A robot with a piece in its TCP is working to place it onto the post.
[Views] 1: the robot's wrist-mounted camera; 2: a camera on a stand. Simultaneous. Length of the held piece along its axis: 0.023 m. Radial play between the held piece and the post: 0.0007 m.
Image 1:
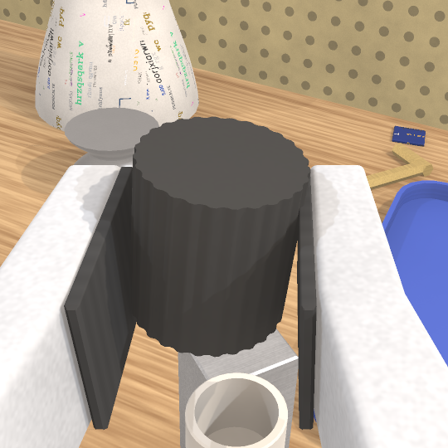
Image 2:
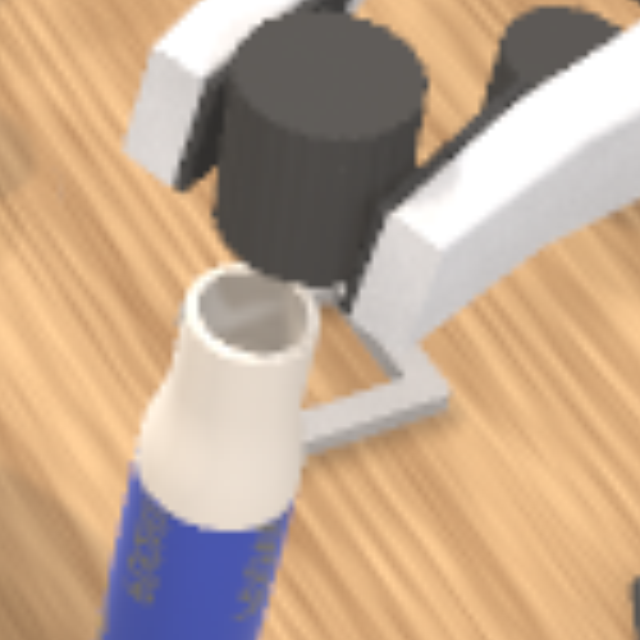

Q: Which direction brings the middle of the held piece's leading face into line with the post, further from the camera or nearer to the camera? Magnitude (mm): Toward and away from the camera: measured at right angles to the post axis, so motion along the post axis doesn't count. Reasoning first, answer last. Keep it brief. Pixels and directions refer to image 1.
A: Image 1: bottom at (207, 299), post at (236, 410)
Image 2: bottom at (307, 221), post at (253, 312)
Let g be the gap along the axis, d the offset away from image 1's camera, and s the offset to the right in image 1
s ≈ -4.7 mm
In image 1 it looks 14.8 mm out along the axis: 0.63 g + 0.78 d + 0.03 s = 14.8
In image 2 it looks 11.6 mm out along the axis: 0.67 g - 0.68 d + 0.29 s = 11.6
Solving: g = 21.3 mm, d = 1.9 mm
Answer: 1.9 mm nearer
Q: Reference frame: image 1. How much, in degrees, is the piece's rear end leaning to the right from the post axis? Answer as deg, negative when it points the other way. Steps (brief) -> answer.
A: Bottom at (207, 299)
20 mm back along its center line: (221, 179)
If it were straight, that would be at (209, 178)
The difference has a component of 12.1 px to the right
At about 8.12 px/mm, that's 12.1 / 8.12 = 1.5 mm
Its rear end leans asin(1.5 / 20) = 4° that way, so its bottom points to the left
Answer: 4
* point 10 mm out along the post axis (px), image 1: (239, 366)
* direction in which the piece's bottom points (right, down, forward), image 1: [-0.15, 0.82, 0.55]
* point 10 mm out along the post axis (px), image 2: (266, 256)
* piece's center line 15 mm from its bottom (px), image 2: (321, 126)
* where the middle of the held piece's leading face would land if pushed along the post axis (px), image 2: (277, 341)
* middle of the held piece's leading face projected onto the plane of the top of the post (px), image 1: (206, 400)
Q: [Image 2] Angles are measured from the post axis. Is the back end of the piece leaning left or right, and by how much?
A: Left, 4°
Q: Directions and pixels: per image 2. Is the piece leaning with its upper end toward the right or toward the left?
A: Its upper end is leaning toward the left.
